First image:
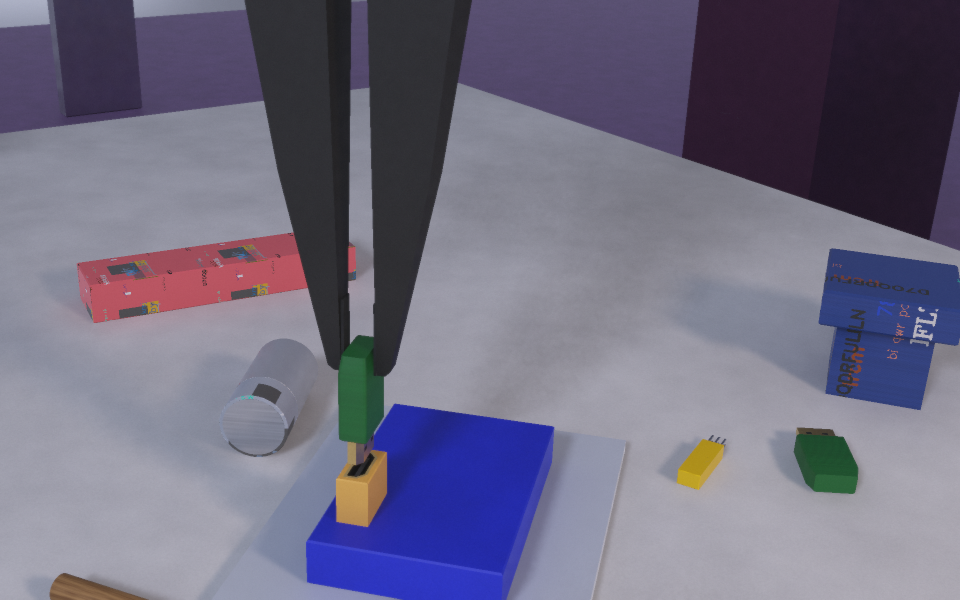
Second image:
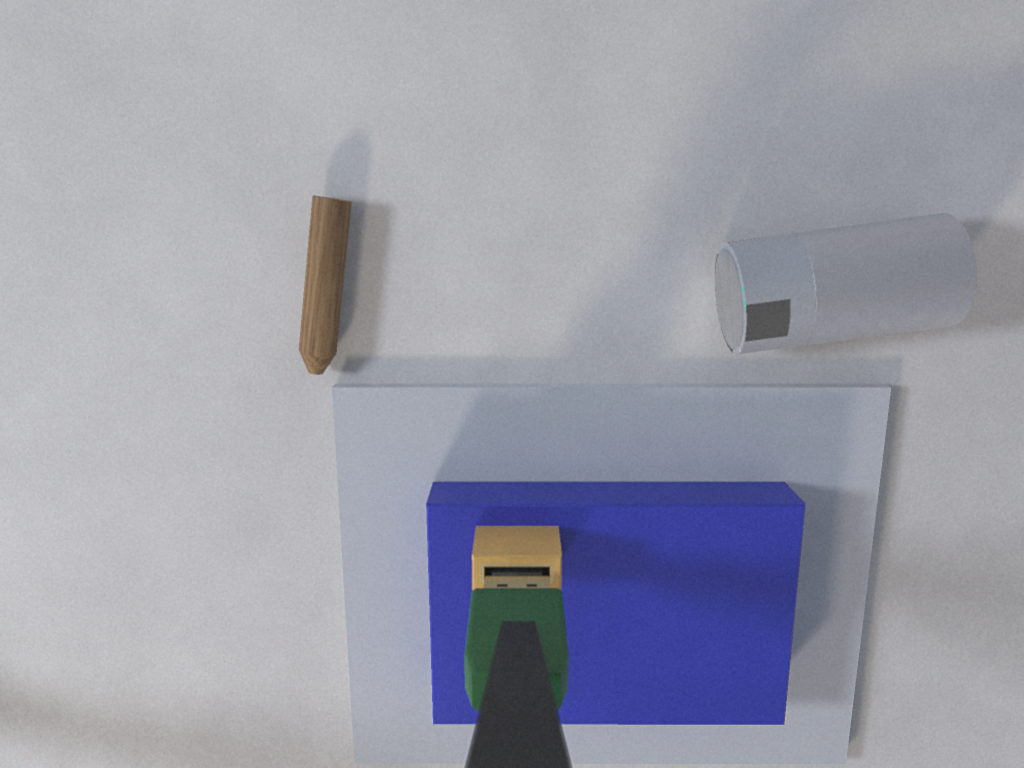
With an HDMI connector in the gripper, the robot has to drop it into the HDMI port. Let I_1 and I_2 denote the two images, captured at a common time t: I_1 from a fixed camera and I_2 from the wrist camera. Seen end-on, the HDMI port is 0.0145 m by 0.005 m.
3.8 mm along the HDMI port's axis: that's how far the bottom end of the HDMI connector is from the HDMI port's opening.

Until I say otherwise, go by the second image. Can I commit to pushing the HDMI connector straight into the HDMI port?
Yes. It's lined up and straight, so slide it straight in.

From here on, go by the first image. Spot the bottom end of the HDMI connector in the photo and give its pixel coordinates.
[362, 454]

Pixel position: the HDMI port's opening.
[362, 464]

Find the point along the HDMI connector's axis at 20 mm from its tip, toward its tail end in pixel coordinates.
[361, 397]

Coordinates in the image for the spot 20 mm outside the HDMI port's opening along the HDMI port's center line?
[361, 408]

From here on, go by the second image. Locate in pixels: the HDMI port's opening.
[516, 576]

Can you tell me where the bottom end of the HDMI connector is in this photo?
[517, 585]

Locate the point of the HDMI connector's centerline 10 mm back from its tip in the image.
[517, 609]

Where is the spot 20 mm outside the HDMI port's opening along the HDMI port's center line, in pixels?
[516, 625]

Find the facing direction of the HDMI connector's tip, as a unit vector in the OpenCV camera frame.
[0.00, -0.24, 0.97]

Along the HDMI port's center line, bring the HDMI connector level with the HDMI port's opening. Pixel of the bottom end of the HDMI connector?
[517, 576]

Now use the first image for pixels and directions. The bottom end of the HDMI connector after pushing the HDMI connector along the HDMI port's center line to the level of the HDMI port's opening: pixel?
[362, 464]
